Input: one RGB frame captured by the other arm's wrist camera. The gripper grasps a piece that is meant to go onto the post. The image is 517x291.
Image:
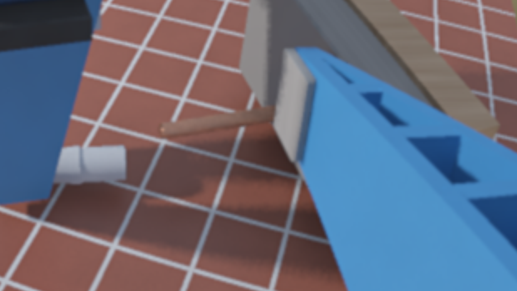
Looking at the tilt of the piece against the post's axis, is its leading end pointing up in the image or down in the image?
Down

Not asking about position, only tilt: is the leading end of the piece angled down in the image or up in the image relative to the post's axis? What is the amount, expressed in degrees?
6° down

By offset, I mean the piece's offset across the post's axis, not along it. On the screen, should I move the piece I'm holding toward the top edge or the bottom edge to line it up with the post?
top

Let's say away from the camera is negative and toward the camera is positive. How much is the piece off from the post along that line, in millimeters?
-6 mm

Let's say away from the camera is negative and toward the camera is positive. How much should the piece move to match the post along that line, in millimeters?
+6 mm

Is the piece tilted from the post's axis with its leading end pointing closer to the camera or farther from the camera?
Closer

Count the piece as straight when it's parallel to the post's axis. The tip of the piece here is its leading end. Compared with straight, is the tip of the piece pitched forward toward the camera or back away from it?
The tip is pitched forward toward the camera.

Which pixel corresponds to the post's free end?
(159, 131)

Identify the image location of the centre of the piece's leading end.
(125, 162)

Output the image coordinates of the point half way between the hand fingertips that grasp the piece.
(17, 172)

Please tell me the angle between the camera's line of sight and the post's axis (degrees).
75

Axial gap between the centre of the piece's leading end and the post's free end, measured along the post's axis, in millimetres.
12 mm

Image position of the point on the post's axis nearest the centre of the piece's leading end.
(125, 137)

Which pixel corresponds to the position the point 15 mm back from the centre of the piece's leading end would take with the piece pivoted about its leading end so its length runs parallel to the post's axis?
(81, 169)

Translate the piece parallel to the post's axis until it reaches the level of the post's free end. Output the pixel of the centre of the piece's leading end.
(159, 157)
